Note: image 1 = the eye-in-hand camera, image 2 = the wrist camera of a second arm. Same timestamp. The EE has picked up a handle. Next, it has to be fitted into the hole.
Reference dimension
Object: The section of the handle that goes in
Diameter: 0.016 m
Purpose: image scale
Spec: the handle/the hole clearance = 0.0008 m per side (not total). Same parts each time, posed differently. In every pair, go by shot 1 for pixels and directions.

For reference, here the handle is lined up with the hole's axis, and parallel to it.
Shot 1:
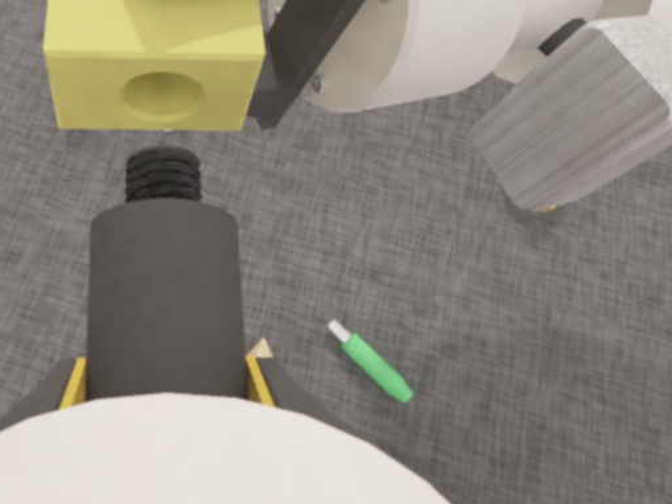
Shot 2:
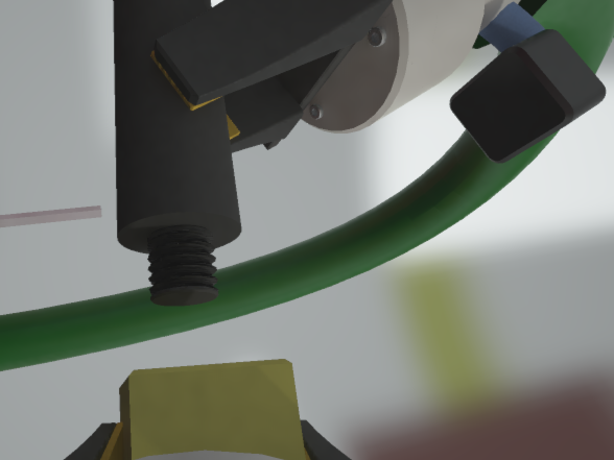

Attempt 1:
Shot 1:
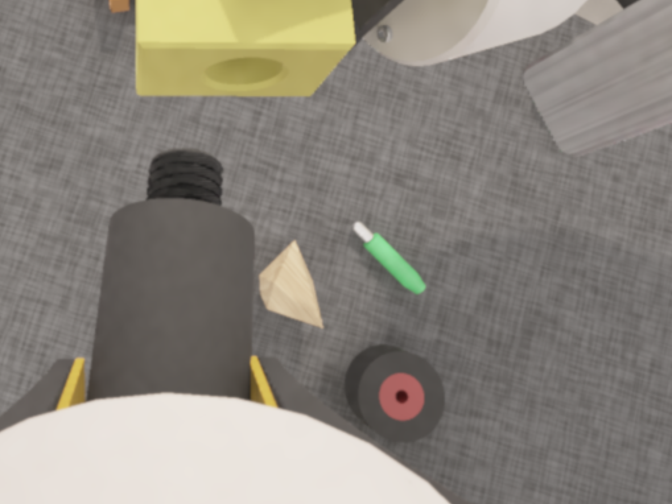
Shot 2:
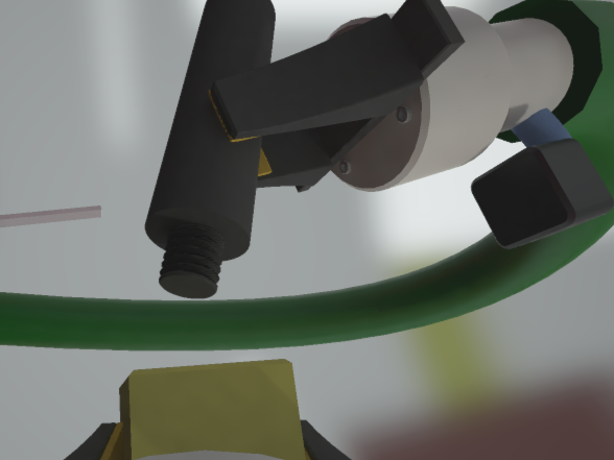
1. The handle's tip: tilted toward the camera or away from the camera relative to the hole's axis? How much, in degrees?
17 degrees away

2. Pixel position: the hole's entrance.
(244, 75)

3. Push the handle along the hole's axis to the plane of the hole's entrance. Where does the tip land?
(183, 69)

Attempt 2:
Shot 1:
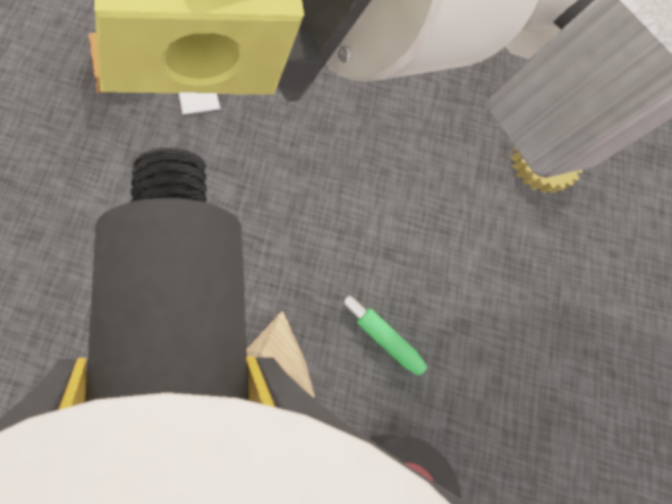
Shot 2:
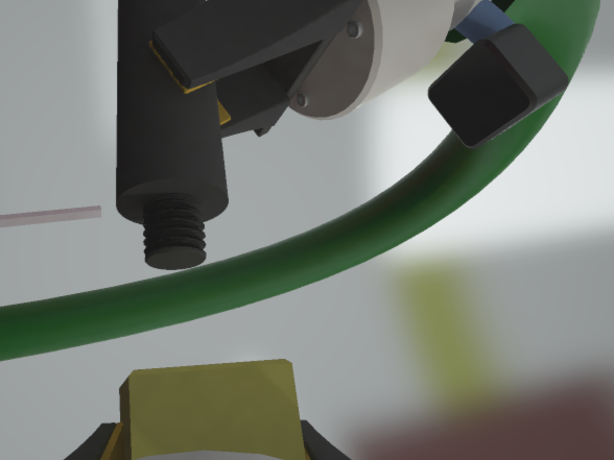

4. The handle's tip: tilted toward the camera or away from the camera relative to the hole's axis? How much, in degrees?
2 degrees away

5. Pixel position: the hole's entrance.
(202, 60)

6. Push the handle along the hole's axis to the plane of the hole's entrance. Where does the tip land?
(166, 60)

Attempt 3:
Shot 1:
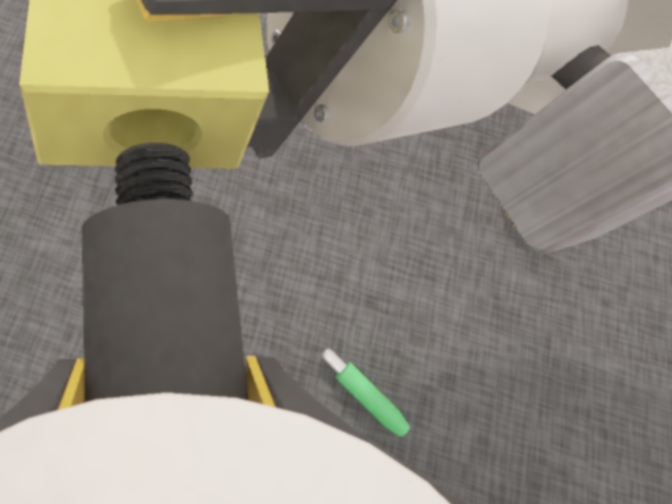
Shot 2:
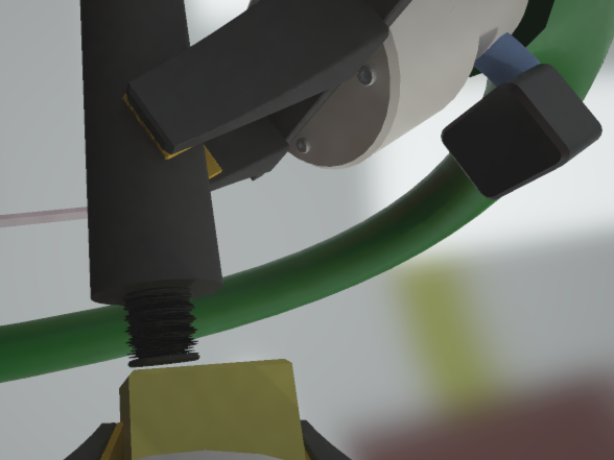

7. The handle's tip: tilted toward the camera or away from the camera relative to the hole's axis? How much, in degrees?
2 degrees toward

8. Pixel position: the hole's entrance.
(152, 136)

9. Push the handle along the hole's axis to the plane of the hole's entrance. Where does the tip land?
(152, 149)

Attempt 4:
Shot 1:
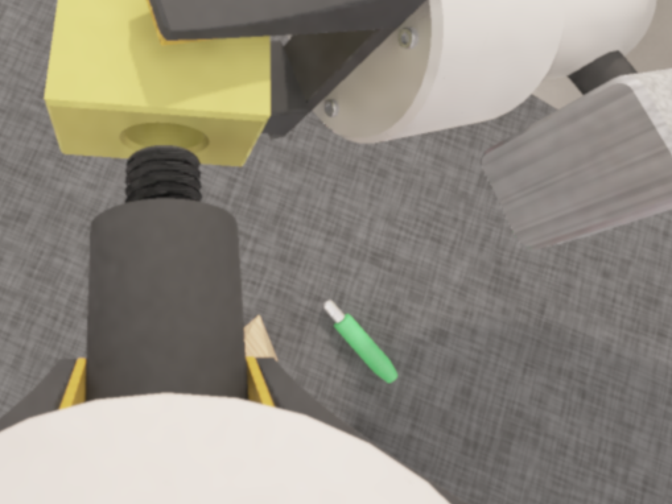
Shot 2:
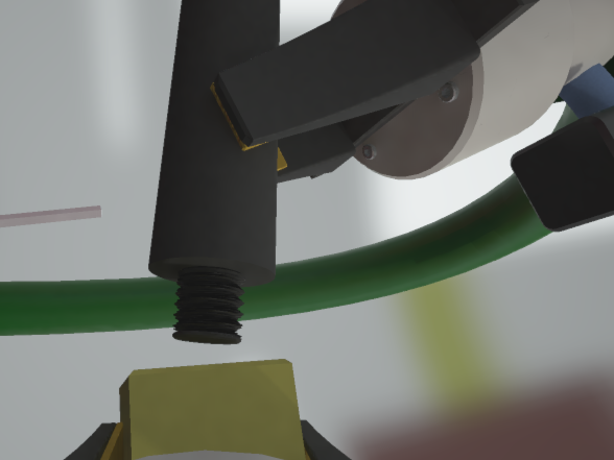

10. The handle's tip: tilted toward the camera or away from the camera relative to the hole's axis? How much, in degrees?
9 degrees away

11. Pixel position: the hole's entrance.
(164, 140)

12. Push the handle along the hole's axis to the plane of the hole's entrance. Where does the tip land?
(164, 133)

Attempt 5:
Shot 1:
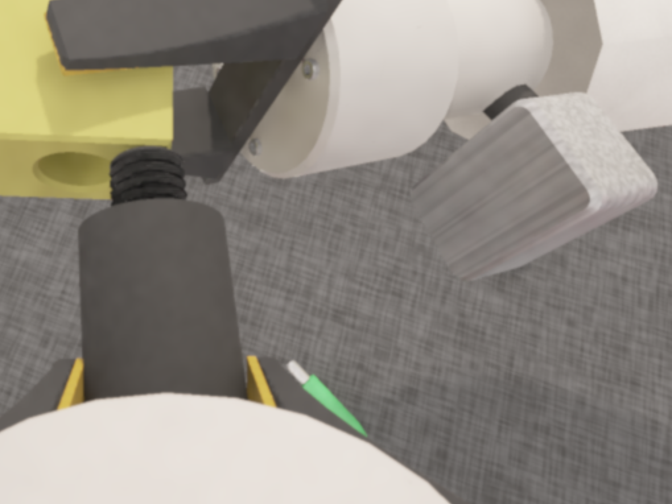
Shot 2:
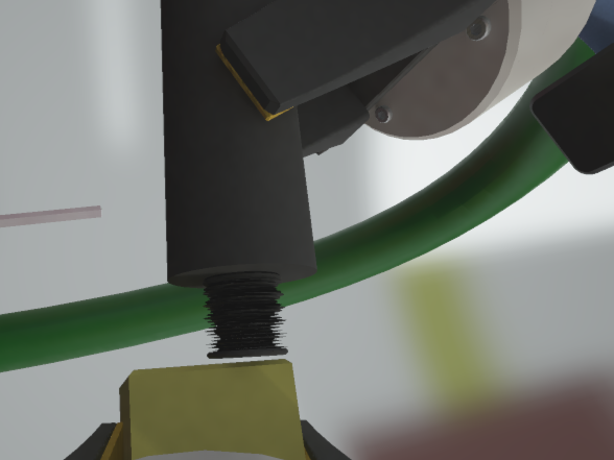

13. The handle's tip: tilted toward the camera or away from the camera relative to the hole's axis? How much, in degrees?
1 degree away

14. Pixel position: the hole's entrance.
(77, 173)

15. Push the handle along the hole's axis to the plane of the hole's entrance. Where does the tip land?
(146, 158)
